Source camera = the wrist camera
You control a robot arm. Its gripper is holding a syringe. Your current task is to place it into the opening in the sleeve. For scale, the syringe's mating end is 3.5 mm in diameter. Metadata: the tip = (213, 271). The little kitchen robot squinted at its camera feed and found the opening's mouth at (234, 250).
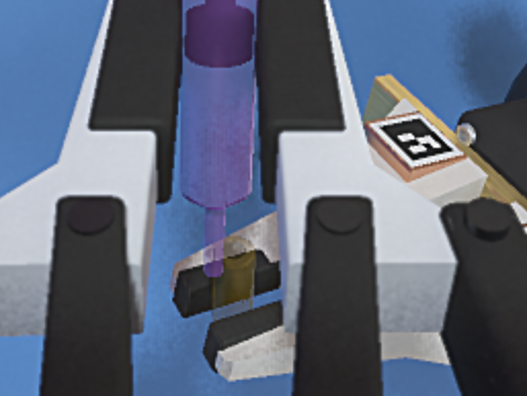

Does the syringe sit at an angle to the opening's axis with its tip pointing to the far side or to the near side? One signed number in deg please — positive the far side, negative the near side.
-12
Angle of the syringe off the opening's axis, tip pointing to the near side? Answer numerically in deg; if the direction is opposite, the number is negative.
12
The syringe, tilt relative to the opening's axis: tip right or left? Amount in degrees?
0°
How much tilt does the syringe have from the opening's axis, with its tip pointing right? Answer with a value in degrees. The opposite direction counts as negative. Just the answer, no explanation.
0
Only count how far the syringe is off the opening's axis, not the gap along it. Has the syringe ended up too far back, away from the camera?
No
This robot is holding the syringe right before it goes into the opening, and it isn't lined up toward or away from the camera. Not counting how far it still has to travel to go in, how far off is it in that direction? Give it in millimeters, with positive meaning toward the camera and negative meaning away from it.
+5.6 mm
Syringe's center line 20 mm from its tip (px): (216, 161)
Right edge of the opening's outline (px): (245, 250)
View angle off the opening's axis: 41°
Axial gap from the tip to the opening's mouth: 1.5 mm
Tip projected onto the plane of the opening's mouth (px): (213, 277)
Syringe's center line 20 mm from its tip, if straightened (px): (214, 179)
